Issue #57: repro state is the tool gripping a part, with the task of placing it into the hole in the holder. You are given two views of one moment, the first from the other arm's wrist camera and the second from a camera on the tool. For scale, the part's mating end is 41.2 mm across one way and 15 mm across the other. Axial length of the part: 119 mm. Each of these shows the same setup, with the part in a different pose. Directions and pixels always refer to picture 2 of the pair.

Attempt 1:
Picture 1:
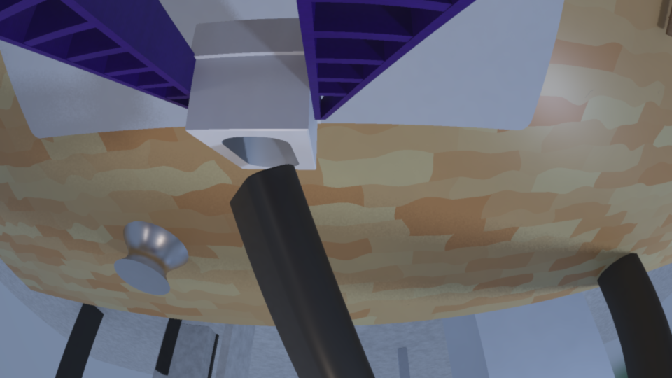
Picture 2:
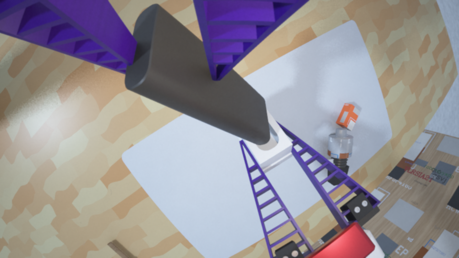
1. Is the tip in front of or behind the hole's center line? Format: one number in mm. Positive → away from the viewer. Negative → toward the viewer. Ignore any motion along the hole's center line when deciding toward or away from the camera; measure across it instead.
1.0
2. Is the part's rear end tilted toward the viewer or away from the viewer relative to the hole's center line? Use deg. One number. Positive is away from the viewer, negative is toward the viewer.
-8
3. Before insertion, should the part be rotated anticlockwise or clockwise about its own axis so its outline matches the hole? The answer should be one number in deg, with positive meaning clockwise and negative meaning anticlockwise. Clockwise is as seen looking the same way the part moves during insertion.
-26
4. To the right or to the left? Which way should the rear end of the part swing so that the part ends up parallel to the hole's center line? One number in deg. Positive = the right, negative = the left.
19

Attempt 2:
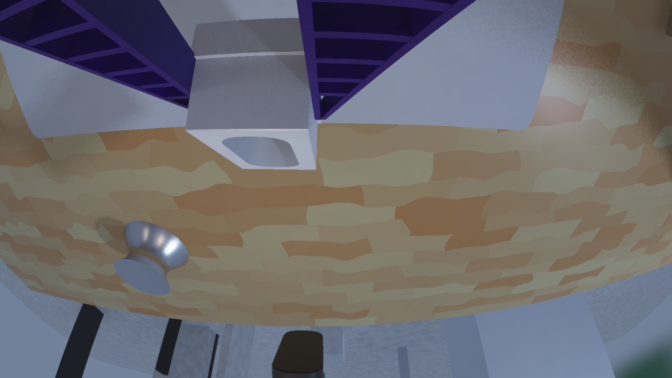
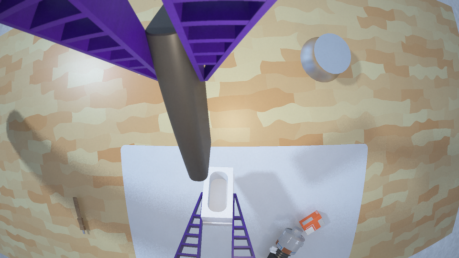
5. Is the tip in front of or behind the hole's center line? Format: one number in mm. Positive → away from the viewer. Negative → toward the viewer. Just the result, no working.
4.5
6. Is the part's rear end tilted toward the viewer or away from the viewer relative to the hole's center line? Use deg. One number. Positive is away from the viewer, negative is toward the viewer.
-2
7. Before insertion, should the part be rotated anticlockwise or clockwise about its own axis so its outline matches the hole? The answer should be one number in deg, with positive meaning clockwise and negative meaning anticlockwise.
-1
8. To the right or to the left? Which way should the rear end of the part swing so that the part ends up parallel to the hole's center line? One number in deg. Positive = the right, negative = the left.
0
